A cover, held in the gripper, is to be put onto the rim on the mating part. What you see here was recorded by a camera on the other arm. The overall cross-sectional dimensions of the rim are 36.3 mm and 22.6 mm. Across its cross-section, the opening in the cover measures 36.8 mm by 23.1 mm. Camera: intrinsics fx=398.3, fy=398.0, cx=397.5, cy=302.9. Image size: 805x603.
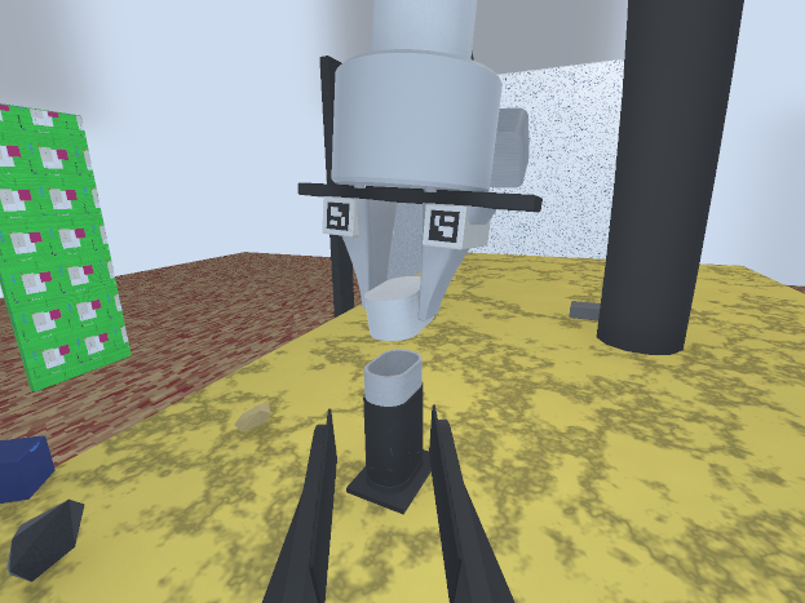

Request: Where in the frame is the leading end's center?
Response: (403, 325)

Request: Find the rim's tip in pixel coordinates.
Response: (393, 362)

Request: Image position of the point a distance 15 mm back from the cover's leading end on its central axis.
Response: (399, 296)

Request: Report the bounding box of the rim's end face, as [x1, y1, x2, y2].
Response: [364, 349, 422, 378]

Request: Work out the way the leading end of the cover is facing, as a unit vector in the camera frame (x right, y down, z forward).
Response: [0.12, 0.94, 0.32]

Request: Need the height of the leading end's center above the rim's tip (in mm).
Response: 20.1 mm

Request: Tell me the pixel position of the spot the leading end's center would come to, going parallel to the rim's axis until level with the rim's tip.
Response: (403, 362)

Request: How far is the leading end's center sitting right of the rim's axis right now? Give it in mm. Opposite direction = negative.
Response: 4.8

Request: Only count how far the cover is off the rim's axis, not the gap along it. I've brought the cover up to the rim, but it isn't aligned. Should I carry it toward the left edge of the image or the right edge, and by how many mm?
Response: The left edge, 4.8 mm

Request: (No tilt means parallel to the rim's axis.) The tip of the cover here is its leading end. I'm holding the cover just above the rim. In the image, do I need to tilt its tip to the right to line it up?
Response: No

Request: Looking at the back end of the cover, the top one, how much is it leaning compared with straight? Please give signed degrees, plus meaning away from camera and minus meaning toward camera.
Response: -3°

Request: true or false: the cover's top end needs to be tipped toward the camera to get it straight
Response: false

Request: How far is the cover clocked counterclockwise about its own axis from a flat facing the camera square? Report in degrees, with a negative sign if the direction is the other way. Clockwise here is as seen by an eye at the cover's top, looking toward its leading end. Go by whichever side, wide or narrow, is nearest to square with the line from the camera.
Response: -29
